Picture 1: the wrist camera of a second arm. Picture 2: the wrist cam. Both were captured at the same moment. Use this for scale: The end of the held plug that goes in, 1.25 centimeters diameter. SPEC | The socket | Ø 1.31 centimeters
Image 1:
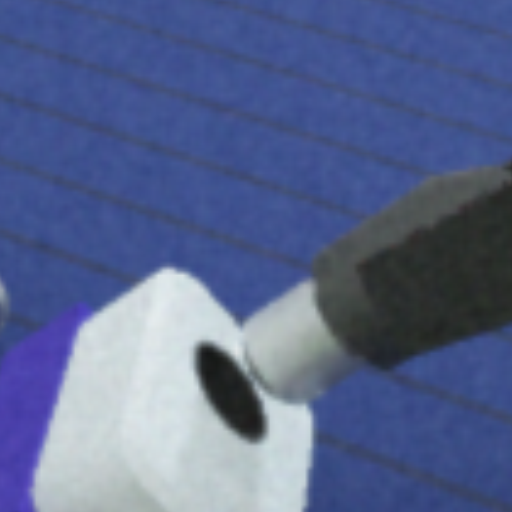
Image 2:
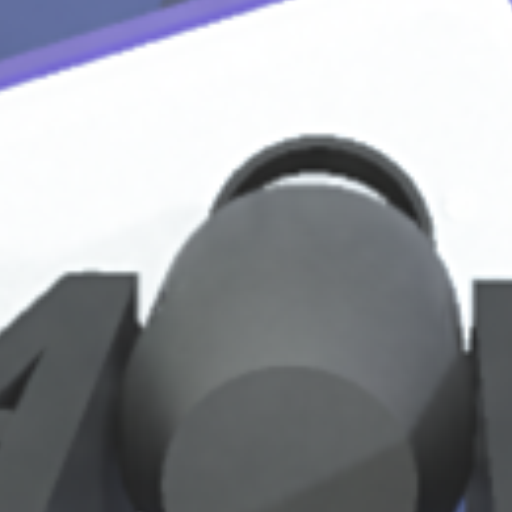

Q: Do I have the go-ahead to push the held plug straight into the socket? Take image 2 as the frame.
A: Yes. It's lined up and straight, so slide it straight in.
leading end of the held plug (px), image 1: (264, 370)
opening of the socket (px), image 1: (230, 391)
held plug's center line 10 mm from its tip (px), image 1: (329, 328)
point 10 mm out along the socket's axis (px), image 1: (293, 351)
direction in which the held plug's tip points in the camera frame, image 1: [-0.76, 0.49, 0.43]
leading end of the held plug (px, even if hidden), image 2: (316, 269)
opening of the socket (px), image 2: (320, 247)
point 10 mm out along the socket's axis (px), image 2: (313, 288)
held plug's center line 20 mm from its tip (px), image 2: (304, 365)
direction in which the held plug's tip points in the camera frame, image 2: [-0.05, -0.20, 0.98]
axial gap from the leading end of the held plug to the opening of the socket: 5.4 mm
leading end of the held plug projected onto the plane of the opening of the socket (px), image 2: (319, 248)
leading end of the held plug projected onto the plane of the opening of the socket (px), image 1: (230, 392)
